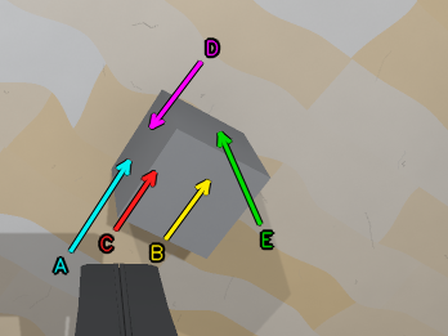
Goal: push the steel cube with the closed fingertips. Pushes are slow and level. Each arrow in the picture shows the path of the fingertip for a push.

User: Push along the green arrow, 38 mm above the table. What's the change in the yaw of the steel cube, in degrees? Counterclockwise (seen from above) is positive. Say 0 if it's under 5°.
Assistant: 45
